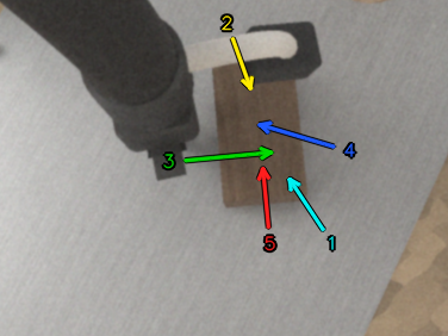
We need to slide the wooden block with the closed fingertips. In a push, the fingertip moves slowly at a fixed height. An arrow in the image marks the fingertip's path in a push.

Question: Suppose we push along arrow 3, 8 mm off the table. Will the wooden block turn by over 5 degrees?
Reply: Yes.

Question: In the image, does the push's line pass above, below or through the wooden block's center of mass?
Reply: Below it

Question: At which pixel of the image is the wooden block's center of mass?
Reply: (259, 133)

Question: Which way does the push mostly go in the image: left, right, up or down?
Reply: right

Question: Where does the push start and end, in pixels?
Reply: From (185, 160) to (270, 152)
